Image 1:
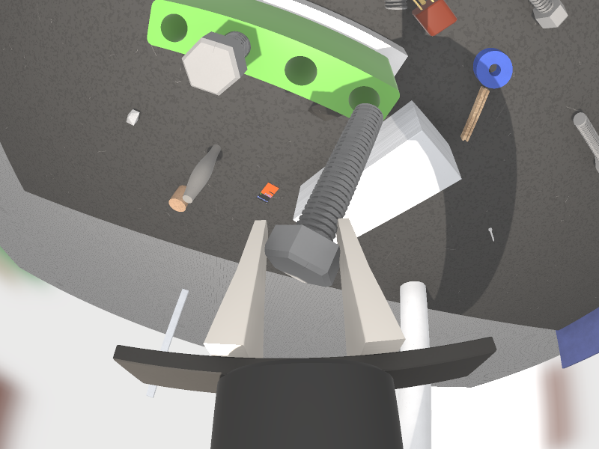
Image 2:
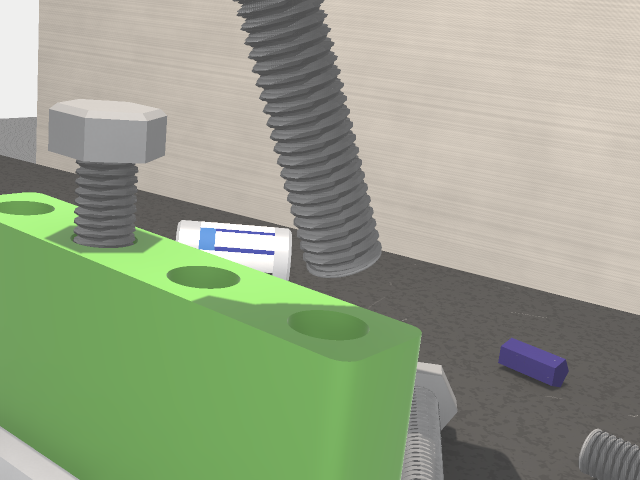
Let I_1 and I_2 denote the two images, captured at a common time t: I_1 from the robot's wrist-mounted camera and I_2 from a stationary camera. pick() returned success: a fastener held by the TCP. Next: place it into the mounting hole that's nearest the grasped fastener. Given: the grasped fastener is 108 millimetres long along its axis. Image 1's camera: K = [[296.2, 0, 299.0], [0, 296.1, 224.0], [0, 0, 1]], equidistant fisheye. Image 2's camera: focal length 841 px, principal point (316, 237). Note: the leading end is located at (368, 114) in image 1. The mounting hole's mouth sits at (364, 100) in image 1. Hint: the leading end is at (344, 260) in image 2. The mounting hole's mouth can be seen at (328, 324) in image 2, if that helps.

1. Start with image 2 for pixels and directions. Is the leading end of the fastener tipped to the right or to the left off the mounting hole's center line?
Right
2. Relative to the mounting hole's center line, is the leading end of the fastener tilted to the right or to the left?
Right
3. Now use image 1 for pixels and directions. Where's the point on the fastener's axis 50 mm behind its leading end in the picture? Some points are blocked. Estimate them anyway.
(342, 173)
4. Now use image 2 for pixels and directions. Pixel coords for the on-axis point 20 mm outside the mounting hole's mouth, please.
(336, 249)
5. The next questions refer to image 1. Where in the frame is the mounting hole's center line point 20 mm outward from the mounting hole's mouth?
(365, 114)
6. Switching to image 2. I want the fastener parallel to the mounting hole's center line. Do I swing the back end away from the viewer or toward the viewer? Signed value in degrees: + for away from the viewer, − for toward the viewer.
10
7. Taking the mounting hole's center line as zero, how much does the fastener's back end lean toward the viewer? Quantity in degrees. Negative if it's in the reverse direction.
10
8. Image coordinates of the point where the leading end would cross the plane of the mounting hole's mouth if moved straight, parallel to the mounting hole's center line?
(336, 327)
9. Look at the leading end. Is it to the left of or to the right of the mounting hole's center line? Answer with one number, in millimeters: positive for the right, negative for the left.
2.3
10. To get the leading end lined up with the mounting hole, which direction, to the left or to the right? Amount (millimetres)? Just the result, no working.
Left, 2.3 mm
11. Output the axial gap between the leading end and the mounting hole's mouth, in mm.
18.0 mm
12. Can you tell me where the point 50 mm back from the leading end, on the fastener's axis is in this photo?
(295, 66)
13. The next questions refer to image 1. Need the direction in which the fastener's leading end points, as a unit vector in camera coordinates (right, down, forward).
[0.41, -0.83, 0.38]
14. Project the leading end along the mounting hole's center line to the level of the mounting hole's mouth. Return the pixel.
(367, 102)
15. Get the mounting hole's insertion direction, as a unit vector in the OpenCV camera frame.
[0.15, -0.76, 0.63]
